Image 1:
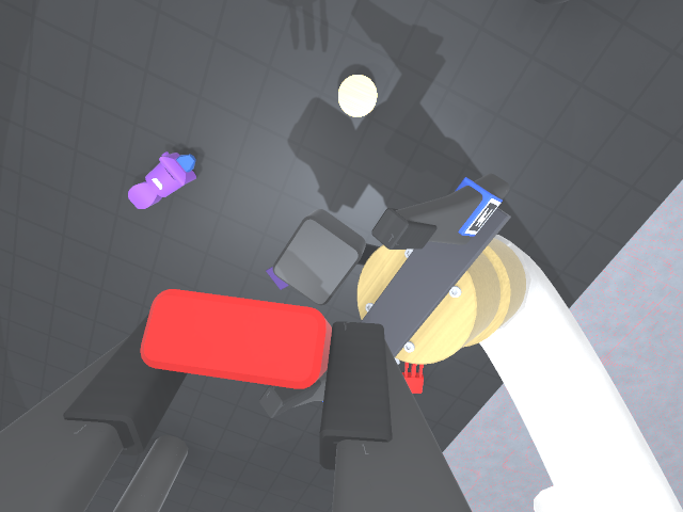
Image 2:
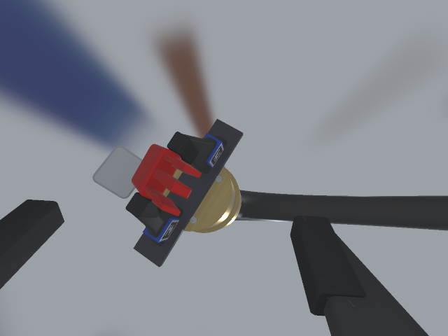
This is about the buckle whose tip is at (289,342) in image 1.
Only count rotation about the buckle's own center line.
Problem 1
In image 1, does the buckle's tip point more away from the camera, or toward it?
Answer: Away

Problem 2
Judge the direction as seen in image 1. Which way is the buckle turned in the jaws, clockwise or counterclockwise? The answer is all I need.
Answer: Clockwise

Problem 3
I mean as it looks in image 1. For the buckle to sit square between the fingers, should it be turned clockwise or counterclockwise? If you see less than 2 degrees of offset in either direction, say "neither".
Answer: Counterclockwise
